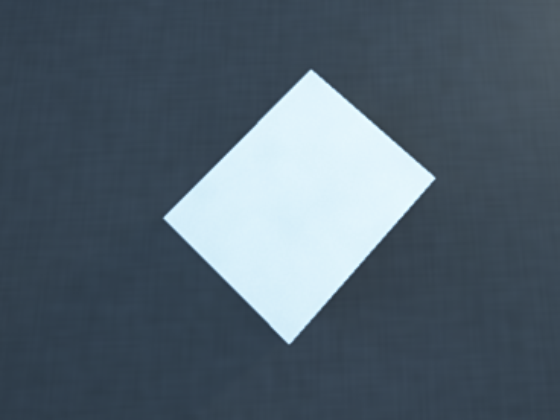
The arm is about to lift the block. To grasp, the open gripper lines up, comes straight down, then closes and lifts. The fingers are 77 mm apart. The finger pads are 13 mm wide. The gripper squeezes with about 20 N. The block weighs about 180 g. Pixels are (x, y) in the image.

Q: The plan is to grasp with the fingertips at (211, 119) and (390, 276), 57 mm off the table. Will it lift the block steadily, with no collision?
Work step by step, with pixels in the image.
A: Way in: clear.
Between the pads: nothing. They close 6 mm short of it.
Answer: No
